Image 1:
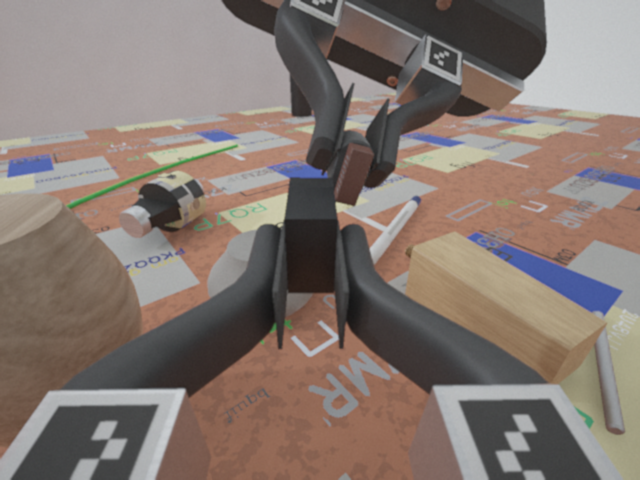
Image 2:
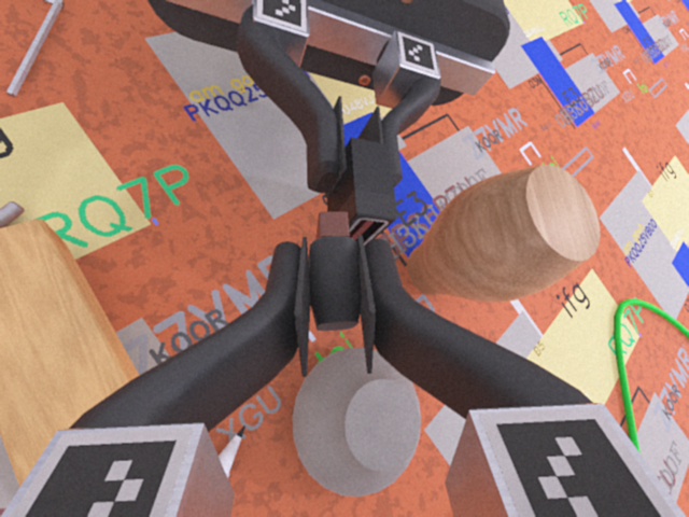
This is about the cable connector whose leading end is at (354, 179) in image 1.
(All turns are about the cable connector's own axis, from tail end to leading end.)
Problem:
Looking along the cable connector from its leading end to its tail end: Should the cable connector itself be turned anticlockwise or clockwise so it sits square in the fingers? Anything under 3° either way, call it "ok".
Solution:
Clockwise
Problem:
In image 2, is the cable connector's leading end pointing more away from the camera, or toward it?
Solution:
Away
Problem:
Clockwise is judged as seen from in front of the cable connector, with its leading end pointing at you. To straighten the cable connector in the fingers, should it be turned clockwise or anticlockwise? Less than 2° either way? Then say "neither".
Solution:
Clockwise
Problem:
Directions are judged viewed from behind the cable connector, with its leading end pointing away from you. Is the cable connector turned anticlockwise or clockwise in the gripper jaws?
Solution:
Clockwise
